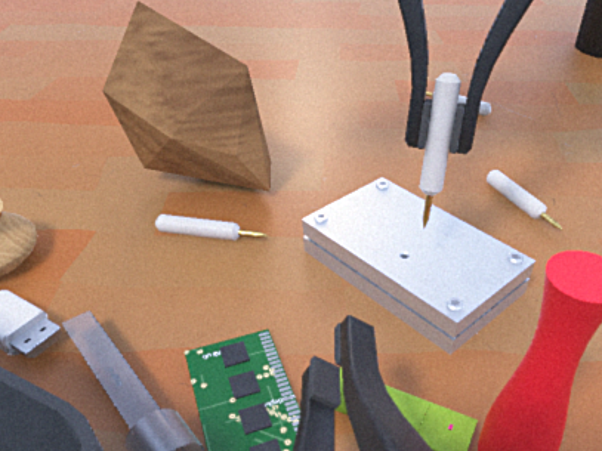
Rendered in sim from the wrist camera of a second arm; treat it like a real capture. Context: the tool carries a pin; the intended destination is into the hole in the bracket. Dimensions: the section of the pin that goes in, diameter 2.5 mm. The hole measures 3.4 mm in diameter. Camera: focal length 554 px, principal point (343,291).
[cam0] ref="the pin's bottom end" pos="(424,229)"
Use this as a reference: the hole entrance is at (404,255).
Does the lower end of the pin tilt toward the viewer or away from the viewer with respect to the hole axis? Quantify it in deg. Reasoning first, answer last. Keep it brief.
If it were straight, the pin would be seen about 54° from end-on
It's seen about 69° from end-on
Its rear end leans 69 - 54 = 15° away from the viewer, so its lower end points toward the viewer
Answer: 15 degrees toward
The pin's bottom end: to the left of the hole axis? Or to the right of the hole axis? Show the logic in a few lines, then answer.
Lower end at (424,229), hole at (404,255)
Gap along the axis ≈ 18.5 mm
Pushed straight in, it lands at (418,269)
Its miss has a component of 15.7 px to the right
Scale that way ≈ 2.68 px/mm
Offset = 15.7 / 2.68 = 5.9 mm
Answer: Right
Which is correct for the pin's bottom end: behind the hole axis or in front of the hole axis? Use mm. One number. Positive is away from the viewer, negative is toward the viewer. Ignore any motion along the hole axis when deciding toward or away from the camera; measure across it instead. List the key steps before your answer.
Lower end at (424,229), hole at (404,255)
Gap along the axis ≈ 18.5 mm
Pushed straight in, it lands at (418,269)
Its miss has a component of 12.4 px toward the viewer
Scale that way ≈ 1.71 px/mm
Offset = 12.4 / 1.71 = 7.3 mm
Answer: -7.3
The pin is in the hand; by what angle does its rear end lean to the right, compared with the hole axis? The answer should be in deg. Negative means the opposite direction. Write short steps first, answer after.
Lower end at (424,229)
50 mm back along its center line: (449,76)
If it were straight, that would be at (442,88)
The difference has a component of 5.6 px to the right
At about 3.43 px/mm, that's 5.6 / 3.43 = 1.6 mm
Its rear end leans asin(1.6 / 50) = 2° that way, so its lower end points to the left
Answer: +2
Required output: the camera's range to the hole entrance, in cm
21.3 cm
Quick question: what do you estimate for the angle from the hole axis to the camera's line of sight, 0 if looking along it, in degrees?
51
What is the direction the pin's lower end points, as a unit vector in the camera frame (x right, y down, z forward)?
[-0.08, 0.87, 0.48]
